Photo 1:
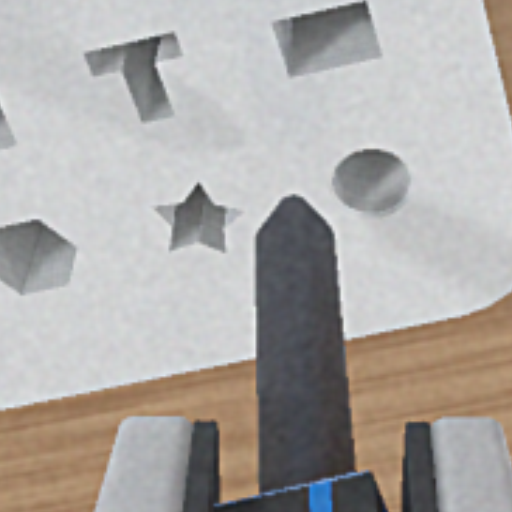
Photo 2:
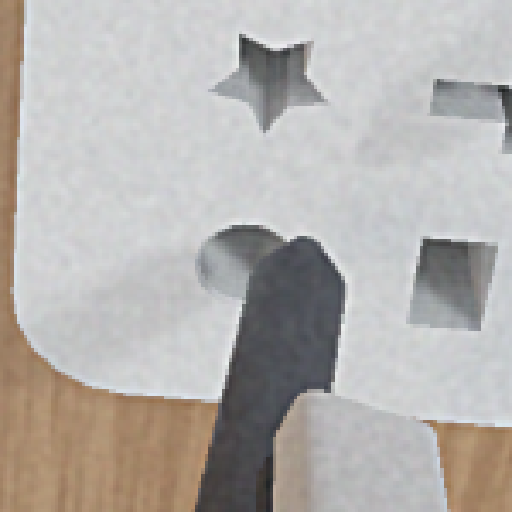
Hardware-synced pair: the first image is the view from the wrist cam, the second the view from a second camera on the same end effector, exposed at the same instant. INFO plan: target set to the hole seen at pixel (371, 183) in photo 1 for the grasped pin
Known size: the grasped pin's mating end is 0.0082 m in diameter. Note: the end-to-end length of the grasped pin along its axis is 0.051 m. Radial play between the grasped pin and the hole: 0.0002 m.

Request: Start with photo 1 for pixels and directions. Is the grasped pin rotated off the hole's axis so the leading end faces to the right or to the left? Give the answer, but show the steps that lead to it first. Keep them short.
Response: Leading end at (292, 205)
30 mm back along its center line: (306, 462)
If it were straight, that would be at (283, 437)
The difference has a component of 22.0 px to the right
At about 11.99 px/mm, that's 22.0 / 11.99 = 1.8 mm
Its back end leans asin(1.8 / 30) = 3° that way, so its leading end points to the left
Final answer: Left
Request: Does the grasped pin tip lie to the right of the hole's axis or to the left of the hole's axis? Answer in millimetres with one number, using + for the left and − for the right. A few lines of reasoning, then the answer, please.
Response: Leading end at (292, 205), hole at (371, 183)
Gap along the axis ≈ 6.8 mm
Pushed straight in, it lands at (294, 166)
Its miss has a component of 76.8 px to the left
Scale that way ≈ 9.06 px/mm
Offset = 76.8 / 9.06 = 8.5 mm
Final answer: 8.5
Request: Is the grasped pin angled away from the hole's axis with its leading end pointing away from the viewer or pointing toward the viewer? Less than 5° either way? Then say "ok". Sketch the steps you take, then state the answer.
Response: If it were straight, the grasped pin would be seen about 38° from end-on
It's seen about 45° from end-on
Its back end leans 45 - 38 = 7° away from the viewer, so its leading end points toward the viewer
Final answer: Toward
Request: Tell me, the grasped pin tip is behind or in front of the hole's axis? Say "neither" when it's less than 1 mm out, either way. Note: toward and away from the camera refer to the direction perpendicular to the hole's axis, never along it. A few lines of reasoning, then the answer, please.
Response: Photo 1: leading end at (292, 205), hole at (371, 183)
Photo 2: leading end at (304, 250), hole at (247, 265)
Let g be the gap along the axis, d the offset away from photo 1's camera, and s the offset to the right in photo 1
s ≈ -8.5 mm
In photo 1 it looks 1.9 mm out along the axis: 0.61 g + 0.79 d + 0.04 s = 1.9
In photo 2 it looks -1.5 mm out along the axis: 0.62 g - 0.24 d + 0.75 s = -1.5
Solving: g = 6.9 mm, d = -2.5 mm
Final answer: In front
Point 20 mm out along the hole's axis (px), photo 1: (378, 313)
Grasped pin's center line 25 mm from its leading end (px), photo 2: (261, 475)
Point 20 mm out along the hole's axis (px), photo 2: (238, 425)
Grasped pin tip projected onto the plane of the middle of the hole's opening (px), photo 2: (304, 203)
